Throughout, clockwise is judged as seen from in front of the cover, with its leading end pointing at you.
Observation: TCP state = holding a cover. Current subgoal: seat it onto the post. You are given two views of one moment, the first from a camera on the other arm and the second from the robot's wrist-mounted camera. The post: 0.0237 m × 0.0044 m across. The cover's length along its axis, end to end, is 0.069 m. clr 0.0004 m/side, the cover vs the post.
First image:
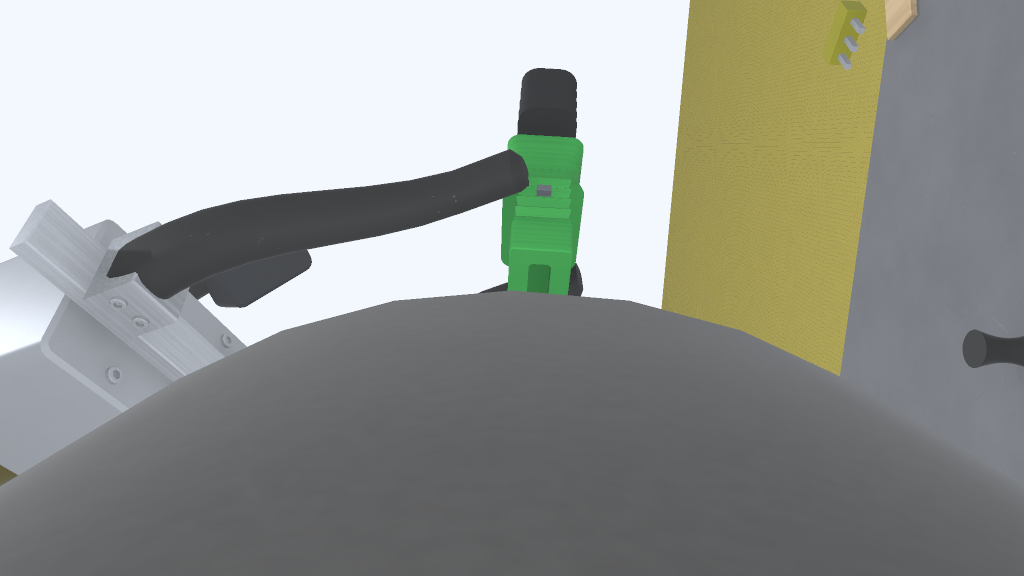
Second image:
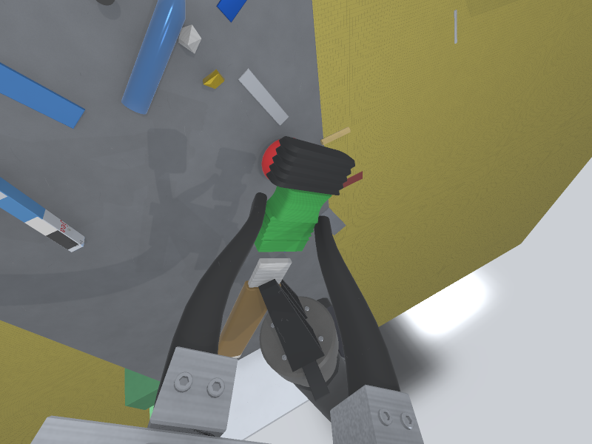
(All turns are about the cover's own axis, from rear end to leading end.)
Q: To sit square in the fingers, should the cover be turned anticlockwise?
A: Yes
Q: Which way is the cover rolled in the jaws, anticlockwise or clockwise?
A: Clockwise
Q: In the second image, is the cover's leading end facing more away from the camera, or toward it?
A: Away
